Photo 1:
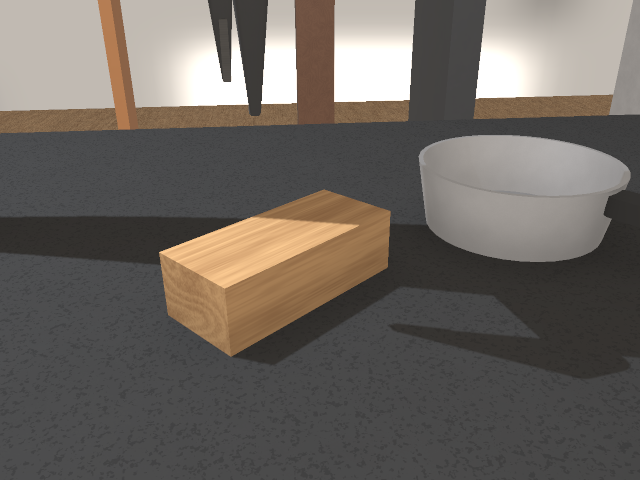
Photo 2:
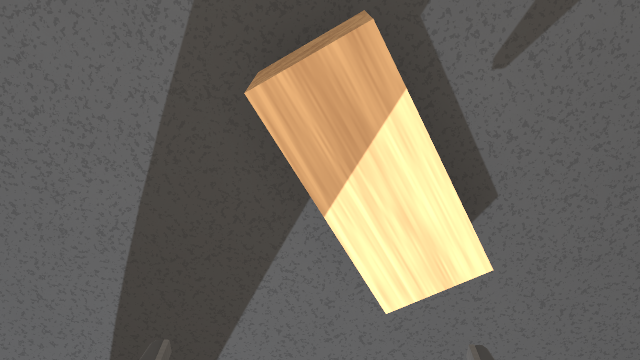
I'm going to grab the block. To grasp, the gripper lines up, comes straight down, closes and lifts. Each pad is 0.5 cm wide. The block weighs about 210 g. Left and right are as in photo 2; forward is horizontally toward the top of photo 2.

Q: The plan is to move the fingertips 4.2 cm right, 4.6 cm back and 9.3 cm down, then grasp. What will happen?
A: It slips out as the fingers close.

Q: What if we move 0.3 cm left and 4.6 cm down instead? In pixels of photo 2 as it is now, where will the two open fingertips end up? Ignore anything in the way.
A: [198, 259] and [426, 262]

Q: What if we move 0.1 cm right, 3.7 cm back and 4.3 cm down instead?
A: [216, 332] and [428, 335]
